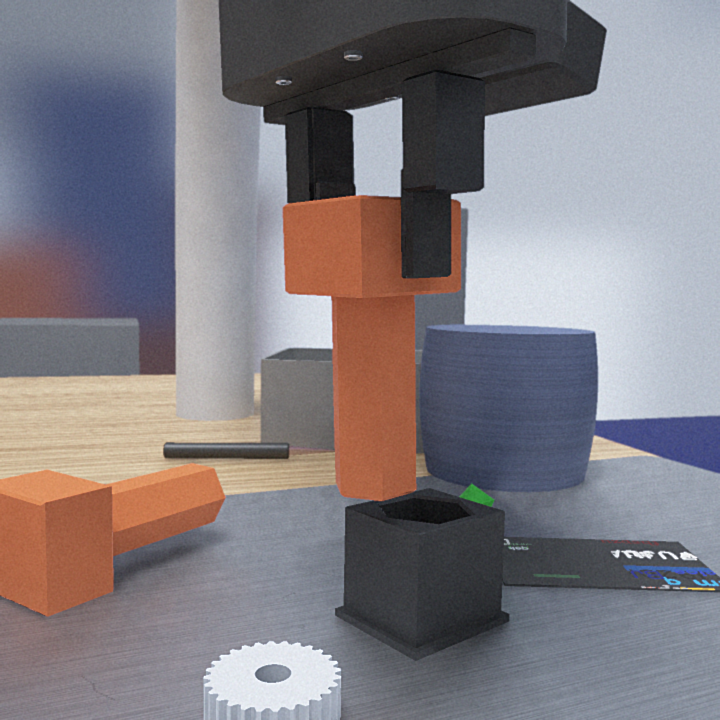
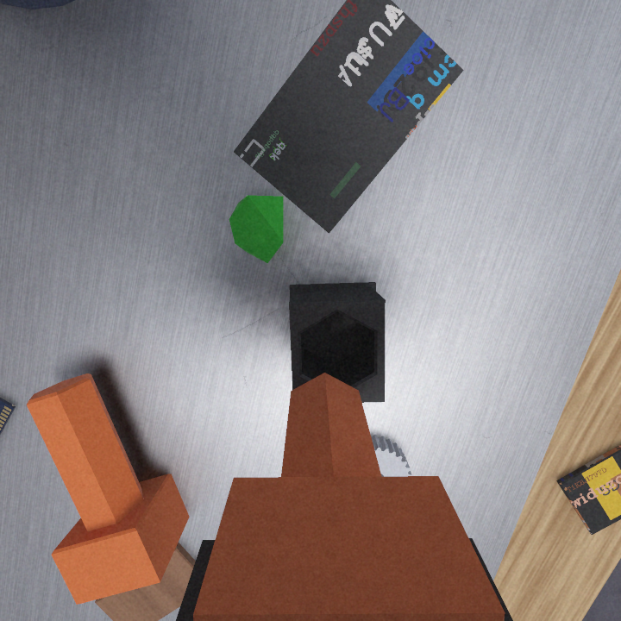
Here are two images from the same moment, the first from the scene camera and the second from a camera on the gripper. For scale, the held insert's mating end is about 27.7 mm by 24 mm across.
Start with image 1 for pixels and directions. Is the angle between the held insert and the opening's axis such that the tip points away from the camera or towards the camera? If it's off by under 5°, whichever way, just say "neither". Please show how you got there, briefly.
If it were straight, the held insert would be seen about 75° from end-on
It's seen about 72° from end-on
Its back end leans 75 - 72 = 3° towards the camera, so its tip points away from the camera
So: neither

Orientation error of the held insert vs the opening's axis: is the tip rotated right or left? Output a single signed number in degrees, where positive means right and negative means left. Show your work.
Tip at (375, 488)
50 mm back along its center line: (372, 334)
If it were straight, that would be at (378, 333)
The difference has a component of 5.5 px left
At about 3.18 px/mm, that's 5.5 / 3.18 = 1.7 mm
Its back end leans asin(1.7 / 50) = 2° that way, so its tip points right
So: +2

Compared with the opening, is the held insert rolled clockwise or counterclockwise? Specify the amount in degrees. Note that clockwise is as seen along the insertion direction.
Clockwise, 1°

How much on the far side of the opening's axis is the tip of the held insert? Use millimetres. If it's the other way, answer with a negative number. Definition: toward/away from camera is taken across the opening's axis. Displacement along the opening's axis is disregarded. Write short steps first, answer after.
Image 1: tip at (375, 488), opening at (424, 508)
Image 2: tip at (324, 406), opening at (338, 353)
Let g be the gap along the axis, d the offset away from image 1's camera, and s the offset to the right in image 1
s ≈ -16.4 mm
In image 1 it looks 5.5 mm out along the axis: 0.96 g + 0.29 d + 0.01 s = 5.5
In image 2 it looks 17.8 mm out along the axis: 0.3 g - 0.76 d - 0.58 s = 17.8
Solving: g = 8.2 mm, d = -7.7 mm
So: -7.7

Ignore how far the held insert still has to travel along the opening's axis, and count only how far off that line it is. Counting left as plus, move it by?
-16.4 mm

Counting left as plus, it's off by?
16.4 mm
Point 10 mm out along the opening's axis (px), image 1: (425, 478)
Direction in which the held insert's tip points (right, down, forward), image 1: [0.02, 0.99, 0.14]
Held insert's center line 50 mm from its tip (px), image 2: (331, 509)
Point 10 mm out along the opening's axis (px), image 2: (339, 362)
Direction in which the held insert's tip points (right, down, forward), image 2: [0.00, -0.24, 0.97]
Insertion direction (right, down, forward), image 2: [0.01, -0.19, 0.98]
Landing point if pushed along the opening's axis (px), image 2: (324, 397)
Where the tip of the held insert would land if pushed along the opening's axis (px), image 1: (374, 513)

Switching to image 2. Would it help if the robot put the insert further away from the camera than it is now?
No

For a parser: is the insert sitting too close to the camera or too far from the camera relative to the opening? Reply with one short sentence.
It is too far from the camera.
